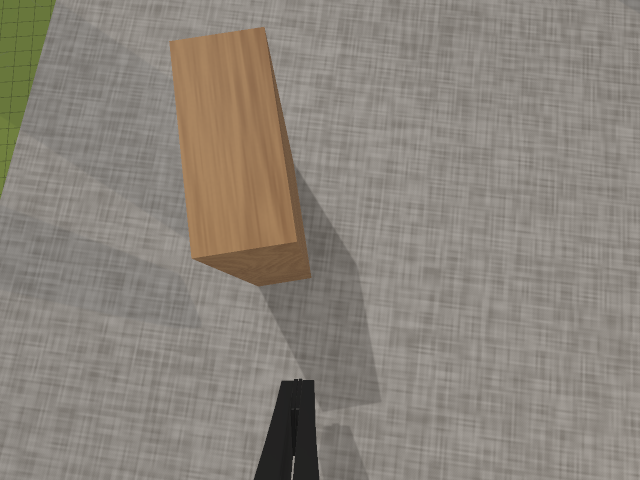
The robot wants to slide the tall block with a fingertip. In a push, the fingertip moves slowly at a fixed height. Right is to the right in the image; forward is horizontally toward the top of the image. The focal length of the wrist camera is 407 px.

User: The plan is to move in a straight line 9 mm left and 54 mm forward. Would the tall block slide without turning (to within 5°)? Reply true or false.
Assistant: true

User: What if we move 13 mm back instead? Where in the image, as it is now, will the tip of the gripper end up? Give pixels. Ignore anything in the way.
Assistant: (298, 441)

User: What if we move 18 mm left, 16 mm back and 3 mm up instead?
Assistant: (245, 453)

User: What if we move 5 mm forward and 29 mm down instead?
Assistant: (303, 374)

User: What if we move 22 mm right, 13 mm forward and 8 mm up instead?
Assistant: (365, 365)
